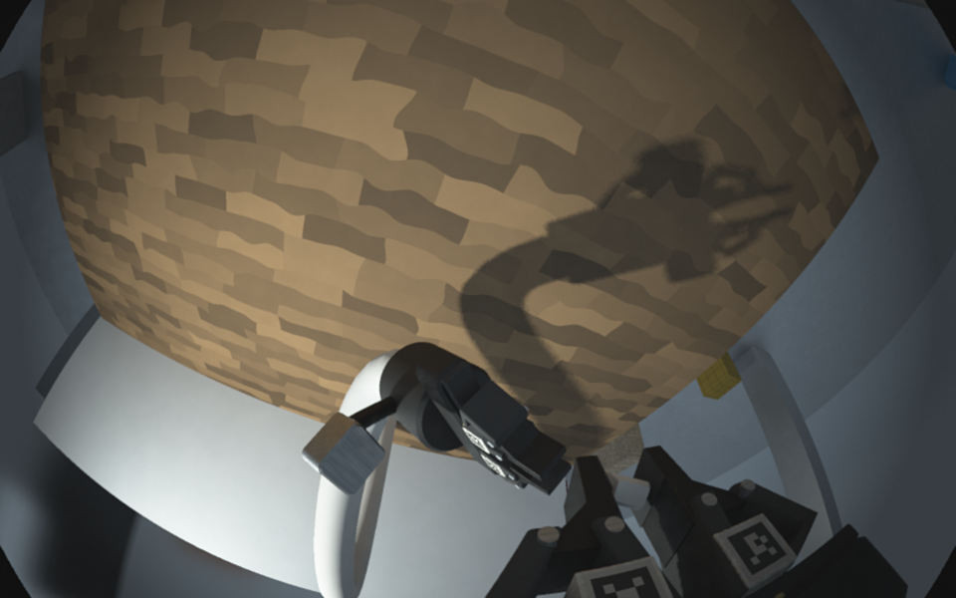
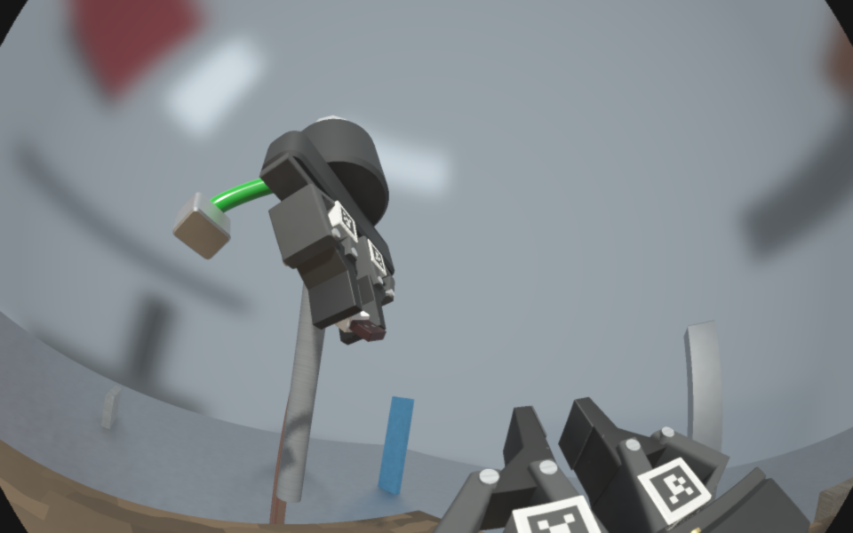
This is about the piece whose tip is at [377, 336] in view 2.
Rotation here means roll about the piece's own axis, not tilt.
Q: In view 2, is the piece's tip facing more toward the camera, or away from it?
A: Toward
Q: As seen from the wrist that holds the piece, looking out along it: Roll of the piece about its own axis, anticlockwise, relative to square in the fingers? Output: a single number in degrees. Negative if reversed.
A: -22
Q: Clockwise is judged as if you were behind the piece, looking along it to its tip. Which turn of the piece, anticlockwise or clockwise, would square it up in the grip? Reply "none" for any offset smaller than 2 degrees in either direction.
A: Anticlockwise
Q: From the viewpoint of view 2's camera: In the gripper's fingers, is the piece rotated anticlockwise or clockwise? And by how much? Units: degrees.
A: Anticlockwise, 22 degrees
